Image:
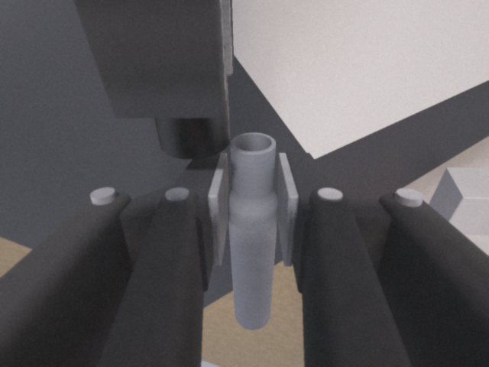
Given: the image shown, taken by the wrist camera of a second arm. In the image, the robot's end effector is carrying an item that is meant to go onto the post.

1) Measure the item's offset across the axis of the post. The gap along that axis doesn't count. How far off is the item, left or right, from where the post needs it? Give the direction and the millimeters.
15.3 mm left
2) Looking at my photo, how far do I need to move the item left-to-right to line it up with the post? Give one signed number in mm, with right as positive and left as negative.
+15.3 mm
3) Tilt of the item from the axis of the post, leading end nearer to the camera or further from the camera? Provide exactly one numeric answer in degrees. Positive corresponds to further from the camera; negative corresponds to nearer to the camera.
0.0
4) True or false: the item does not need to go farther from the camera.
True
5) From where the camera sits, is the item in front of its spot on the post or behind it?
behind
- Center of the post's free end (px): (252, 142)
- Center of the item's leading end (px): (195, 142)
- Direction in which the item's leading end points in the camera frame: [0.02, 0.81, 0.59]
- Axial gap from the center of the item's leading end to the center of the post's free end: 0.2 mm
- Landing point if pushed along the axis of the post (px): (196, 142)
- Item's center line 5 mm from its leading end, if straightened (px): (193, 124)
